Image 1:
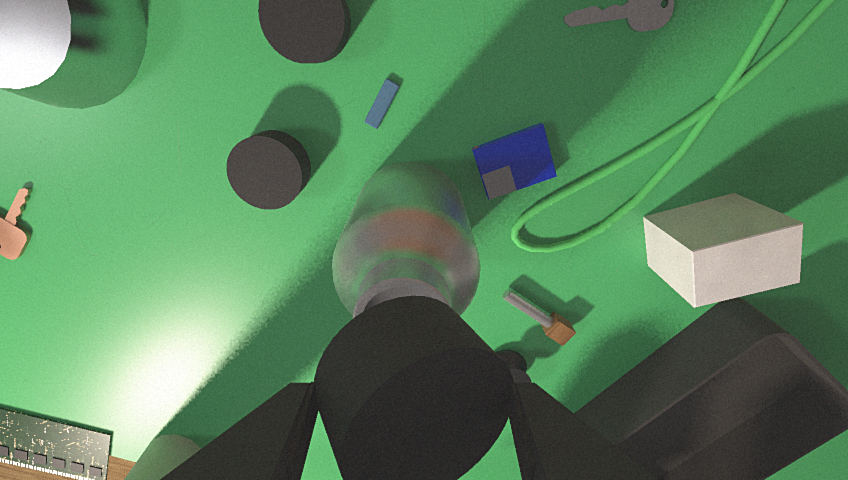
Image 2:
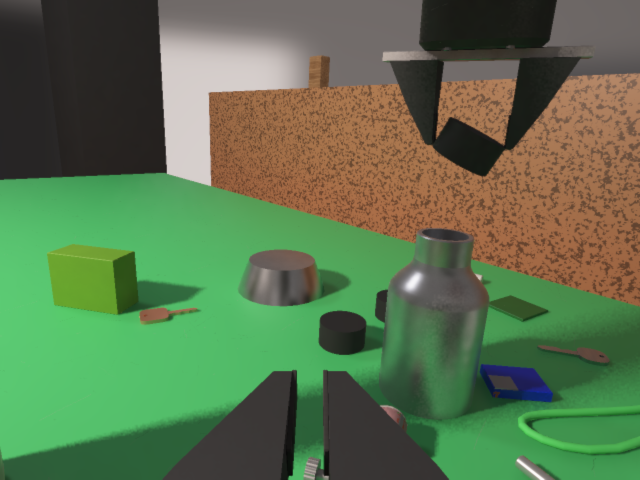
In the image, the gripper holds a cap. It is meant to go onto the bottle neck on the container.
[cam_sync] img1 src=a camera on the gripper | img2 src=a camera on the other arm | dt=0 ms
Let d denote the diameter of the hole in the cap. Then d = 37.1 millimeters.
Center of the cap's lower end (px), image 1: [395, 367]
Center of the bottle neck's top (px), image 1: [402, 323]
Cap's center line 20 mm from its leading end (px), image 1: [432, 426]
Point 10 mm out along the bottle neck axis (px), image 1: [401, 339]
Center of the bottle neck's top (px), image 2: [445, 234]
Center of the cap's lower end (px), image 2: [458, 160]
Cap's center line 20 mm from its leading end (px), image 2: [476, 133]
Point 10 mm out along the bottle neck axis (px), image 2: [447, 219]
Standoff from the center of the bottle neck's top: 47.0 mm
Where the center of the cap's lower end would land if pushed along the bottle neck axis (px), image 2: [449, 228]
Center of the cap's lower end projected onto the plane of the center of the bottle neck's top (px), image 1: [402, 278]
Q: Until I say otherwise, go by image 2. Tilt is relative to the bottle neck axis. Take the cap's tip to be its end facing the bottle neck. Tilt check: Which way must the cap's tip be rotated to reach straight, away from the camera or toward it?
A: The tip must be rotated 5.0° toward the camera.
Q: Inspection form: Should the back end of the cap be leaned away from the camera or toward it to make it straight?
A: The back end should be leaned 5.0° away from the camera.
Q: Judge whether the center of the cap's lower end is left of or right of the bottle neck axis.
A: Right
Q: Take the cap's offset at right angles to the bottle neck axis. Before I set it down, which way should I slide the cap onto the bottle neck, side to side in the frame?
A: Left
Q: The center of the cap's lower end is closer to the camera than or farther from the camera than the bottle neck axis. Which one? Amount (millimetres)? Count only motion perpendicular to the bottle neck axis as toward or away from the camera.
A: Farther, 18.2 mm
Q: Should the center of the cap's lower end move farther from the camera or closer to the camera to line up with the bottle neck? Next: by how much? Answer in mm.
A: Closer, 18.2 mm
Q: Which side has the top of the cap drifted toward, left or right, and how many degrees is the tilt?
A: Right, 25.4°
